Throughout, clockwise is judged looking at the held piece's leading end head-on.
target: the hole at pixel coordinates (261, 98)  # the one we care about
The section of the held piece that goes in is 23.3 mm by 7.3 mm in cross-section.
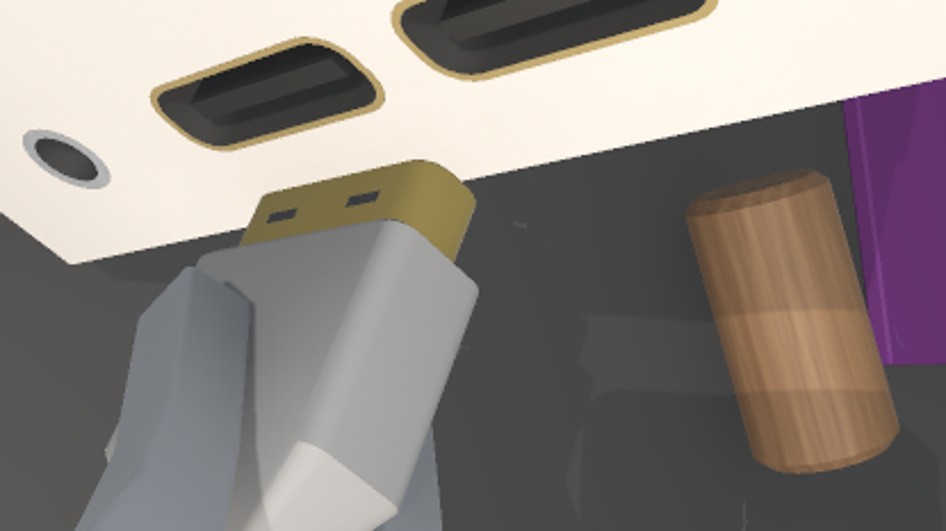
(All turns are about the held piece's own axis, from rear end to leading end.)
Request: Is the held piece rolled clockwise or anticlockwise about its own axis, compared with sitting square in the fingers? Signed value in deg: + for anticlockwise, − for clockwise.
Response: 11
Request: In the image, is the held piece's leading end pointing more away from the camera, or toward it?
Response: away
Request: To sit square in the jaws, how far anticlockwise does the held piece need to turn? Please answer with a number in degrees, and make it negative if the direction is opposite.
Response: -11
